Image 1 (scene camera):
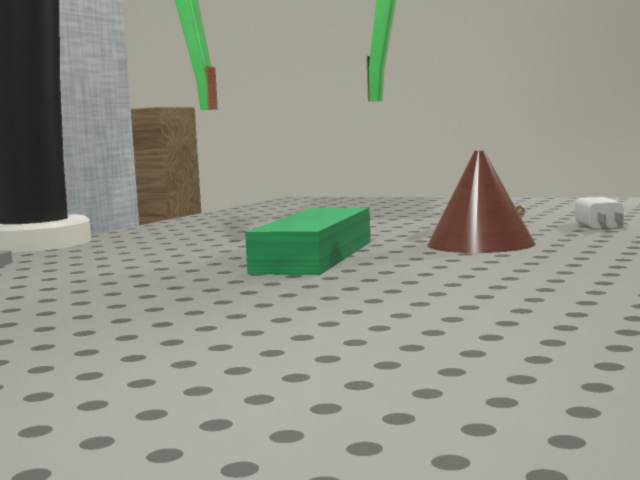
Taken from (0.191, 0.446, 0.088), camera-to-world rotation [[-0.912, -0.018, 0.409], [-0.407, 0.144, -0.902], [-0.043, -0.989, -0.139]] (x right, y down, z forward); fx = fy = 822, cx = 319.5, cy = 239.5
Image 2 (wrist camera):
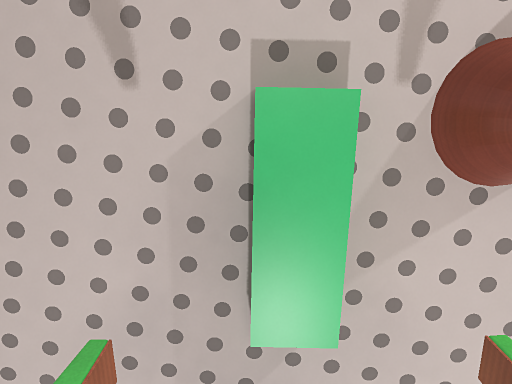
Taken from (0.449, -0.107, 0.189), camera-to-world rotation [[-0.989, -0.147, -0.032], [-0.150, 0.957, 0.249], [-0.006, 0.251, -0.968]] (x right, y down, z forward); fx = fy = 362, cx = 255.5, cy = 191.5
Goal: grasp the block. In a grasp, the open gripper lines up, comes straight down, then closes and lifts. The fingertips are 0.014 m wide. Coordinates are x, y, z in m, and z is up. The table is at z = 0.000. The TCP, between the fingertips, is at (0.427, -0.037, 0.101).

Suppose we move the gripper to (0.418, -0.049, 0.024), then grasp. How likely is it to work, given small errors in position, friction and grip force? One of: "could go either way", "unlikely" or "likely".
could go either way

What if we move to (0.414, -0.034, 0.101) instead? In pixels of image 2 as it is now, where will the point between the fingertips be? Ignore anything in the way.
(338, 373)

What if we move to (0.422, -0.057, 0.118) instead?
(342, 339)
